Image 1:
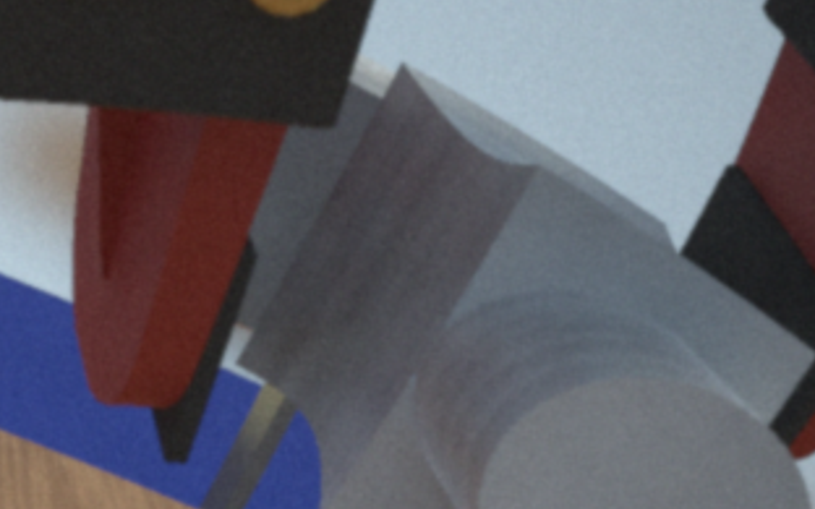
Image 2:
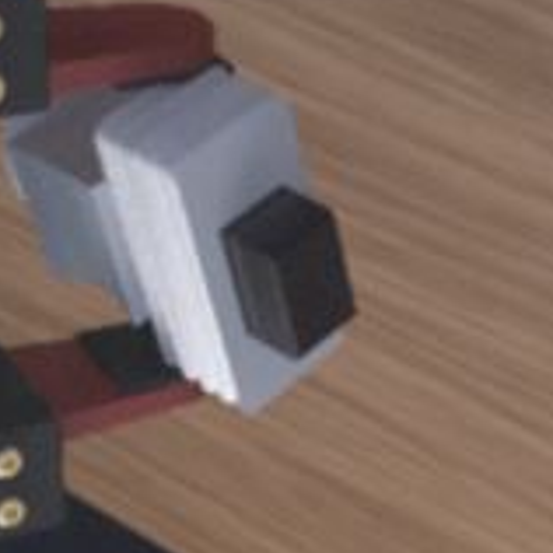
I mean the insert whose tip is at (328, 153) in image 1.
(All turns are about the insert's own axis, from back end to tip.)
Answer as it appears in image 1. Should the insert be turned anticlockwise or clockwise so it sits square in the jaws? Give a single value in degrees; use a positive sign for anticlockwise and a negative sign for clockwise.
18

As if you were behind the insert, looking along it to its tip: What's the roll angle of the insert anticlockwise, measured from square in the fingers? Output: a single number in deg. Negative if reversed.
-18

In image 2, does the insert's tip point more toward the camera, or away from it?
toward

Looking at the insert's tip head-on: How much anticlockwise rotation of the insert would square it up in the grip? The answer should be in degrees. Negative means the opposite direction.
-18

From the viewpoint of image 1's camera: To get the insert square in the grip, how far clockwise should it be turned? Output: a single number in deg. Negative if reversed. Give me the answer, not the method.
-18
